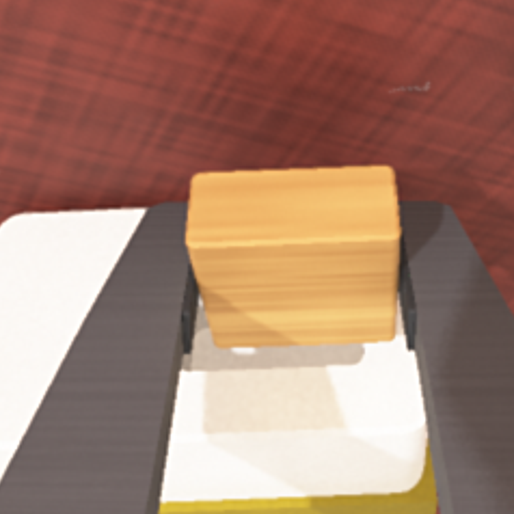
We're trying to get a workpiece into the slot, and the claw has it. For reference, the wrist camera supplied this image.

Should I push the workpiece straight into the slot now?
Not yet. Shift the workpiece 3.9 mm to the left. Then slide it straight in.
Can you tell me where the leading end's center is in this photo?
(304, 310)
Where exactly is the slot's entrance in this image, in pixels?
(271, 327)
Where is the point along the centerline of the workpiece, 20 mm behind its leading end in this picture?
(293, 214)
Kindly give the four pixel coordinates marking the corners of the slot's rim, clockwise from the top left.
(183, 292), (360, 285), (365, 364), (175, 372)
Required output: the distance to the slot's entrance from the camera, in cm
10.7 cm
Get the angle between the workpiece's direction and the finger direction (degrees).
66°
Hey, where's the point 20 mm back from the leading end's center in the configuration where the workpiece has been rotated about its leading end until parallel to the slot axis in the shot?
(293, 214)
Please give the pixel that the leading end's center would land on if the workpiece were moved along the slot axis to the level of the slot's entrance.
(305, 323)
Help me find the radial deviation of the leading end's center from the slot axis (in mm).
3.9 mm
